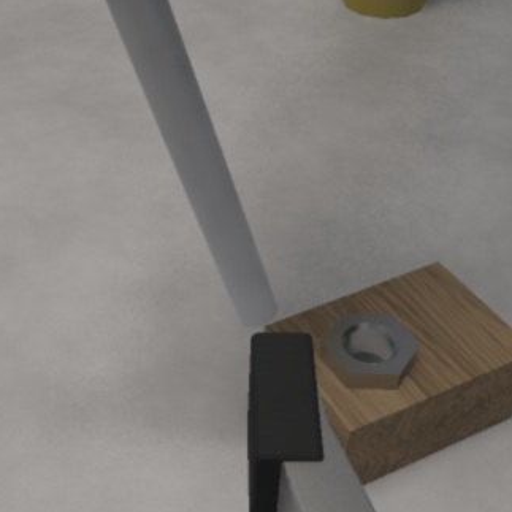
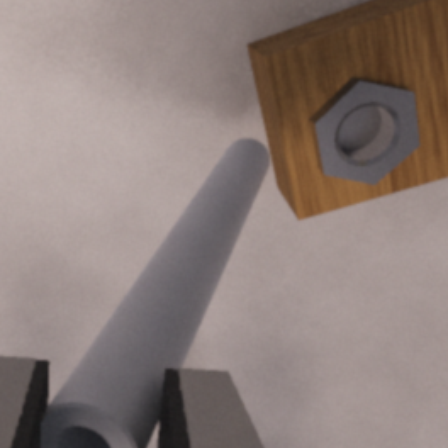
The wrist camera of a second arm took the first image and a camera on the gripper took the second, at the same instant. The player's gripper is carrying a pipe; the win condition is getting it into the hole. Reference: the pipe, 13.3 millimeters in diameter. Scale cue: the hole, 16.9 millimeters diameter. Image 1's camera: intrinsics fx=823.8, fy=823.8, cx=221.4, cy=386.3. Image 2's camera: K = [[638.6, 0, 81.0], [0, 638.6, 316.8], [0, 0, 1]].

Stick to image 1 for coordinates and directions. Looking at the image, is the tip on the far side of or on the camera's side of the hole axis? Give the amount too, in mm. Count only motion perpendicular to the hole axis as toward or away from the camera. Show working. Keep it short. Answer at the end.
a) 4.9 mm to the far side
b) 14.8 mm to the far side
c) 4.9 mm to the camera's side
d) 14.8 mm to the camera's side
Image 1: tip at (257, 312), hole at (370, 342)
Image 2: tip at (246, 161), hole at (367, 134)
Let g be the gap along the axis, d the offset away from image 1's camera, and s the offset to the right in image 1
s ≈ -38.0 mm
In image 1 it looks 3.7 mm out along the axis: 0.72 g + 0.69 d + 0.06 s = 3.7
In image 2 it looks 24.1 mm across the axis (down is positive): -0.96 d - 0.26 s = 24.1
Solving: g = 22.5 mm, d = -14.8 mm
=> d

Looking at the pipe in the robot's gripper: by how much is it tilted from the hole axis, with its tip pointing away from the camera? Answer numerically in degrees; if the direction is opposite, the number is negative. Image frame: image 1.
+5

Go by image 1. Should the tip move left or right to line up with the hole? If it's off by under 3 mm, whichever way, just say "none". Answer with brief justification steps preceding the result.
Tip at (257, 312), hole at (370, 342)
Gap along the axis ≈ 22.3 mm
Pushed straight in, it lands at (255, 360)
Its miss has a component of 112.2 px left
Scale that way ≈ 2.95 px/mm
Offset = 112.2 / 2.95 = 38.0 mm
=> Right

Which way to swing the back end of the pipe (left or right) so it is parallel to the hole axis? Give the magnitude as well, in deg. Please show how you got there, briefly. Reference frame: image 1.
Tip at (257, 312)
50 mm back along its center line: (209, 188)
If it were straight, that would be at (262, 176)
The difference has a component of 50.6 px left
At about 3.64 px/mm, that's 50.6 / 3.64 = 13.9 mm
Its back end leans asin(13.9 / 50) = 16° that way, so its tip points right
=> Right, 16 degrees
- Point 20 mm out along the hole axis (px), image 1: (378, 298)
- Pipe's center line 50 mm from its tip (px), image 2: (213, 219)
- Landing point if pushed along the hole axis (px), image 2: (235, 142)
